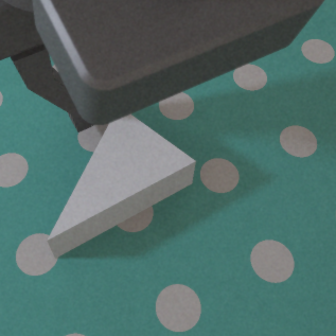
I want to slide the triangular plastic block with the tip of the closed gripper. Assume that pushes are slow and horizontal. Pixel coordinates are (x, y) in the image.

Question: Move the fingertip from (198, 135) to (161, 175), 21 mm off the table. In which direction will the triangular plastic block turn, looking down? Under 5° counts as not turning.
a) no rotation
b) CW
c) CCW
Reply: b
